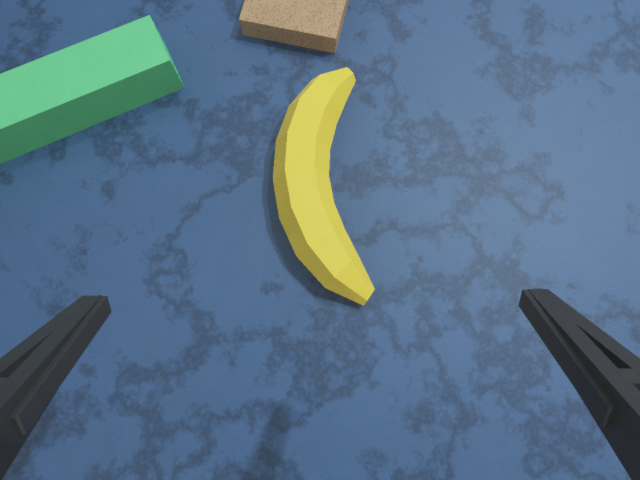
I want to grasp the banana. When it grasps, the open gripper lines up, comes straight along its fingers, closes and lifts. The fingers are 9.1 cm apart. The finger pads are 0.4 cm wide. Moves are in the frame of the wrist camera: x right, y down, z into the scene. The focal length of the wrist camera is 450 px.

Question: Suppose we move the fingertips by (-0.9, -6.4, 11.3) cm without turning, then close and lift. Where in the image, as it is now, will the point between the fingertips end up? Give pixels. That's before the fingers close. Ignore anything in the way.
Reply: (299, 133)

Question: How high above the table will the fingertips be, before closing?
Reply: 1.8 cm

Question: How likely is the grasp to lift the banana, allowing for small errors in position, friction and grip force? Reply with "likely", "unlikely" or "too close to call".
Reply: too close to call

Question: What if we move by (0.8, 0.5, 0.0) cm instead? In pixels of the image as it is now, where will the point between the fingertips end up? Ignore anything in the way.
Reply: (349, 321)

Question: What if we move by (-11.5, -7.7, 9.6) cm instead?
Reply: (51, 93)

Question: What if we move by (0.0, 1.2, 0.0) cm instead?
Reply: (314, 352)
